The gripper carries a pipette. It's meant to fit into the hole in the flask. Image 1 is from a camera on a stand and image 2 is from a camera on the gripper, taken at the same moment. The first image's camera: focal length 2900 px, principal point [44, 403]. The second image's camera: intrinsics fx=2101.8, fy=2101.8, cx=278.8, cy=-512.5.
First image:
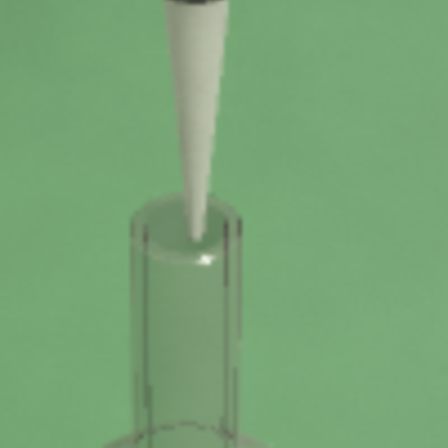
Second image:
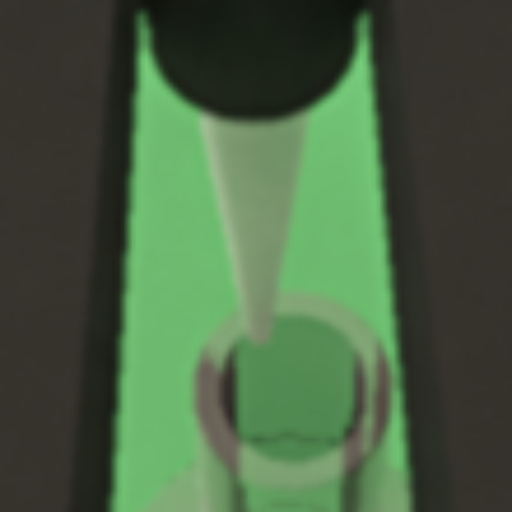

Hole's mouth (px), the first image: [186, 225]
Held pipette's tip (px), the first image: [195, 236]
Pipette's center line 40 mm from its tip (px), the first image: [196, 18]
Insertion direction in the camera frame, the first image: [0.03, 0.73, 0.68]
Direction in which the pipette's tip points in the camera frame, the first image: [0.03, 0.73, 0.68]
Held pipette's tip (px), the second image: [259, 333]
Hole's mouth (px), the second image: [293, 386]
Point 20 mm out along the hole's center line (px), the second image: [294, 276]
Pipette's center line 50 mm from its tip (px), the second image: [253, 10]
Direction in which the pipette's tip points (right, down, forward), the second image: [0.00, 0.73, 0.69]
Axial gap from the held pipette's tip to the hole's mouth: 2 mm
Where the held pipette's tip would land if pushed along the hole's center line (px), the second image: [259, 342]
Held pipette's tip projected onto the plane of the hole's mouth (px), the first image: [195, 245]
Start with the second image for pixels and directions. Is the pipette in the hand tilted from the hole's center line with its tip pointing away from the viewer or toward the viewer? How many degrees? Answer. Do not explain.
0°
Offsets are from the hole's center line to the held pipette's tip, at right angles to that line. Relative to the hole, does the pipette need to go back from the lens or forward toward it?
Forward toward the lens, 4 mm.
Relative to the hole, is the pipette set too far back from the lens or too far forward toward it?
Too far back from the lens, 4 mm.
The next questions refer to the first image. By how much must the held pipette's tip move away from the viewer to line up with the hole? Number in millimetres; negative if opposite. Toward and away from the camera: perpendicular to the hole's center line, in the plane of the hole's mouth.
5
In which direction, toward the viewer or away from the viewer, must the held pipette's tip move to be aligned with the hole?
Away
